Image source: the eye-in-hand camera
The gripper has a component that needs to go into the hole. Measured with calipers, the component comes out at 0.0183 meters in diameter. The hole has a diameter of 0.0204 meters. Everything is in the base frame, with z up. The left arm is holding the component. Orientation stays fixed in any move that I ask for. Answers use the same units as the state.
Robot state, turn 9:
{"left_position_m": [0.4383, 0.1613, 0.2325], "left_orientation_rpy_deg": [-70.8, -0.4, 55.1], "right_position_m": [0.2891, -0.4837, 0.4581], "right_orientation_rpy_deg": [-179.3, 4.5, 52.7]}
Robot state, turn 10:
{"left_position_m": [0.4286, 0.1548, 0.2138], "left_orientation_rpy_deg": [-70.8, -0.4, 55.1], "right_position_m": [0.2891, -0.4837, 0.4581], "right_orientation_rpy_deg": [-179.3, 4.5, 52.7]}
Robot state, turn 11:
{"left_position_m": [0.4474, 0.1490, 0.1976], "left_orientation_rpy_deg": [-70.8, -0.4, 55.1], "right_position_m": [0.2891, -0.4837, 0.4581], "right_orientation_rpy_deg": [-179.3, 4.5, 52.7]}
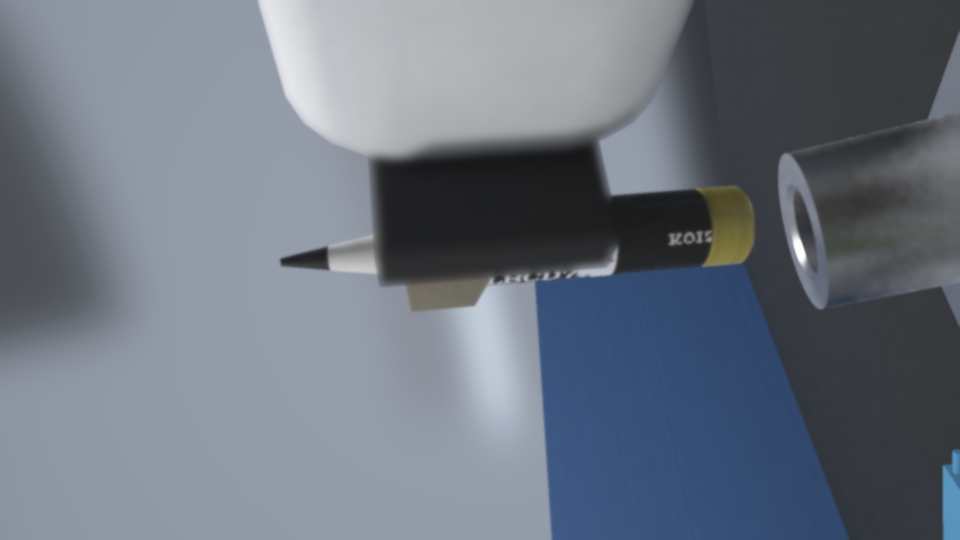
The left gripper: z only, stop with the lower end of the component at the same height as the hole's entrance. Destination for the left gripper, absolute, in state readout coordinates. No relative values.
[0.4474, 0.1490, 0.1847]
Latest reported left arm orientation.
[-70.8, -0.4, 55.1]
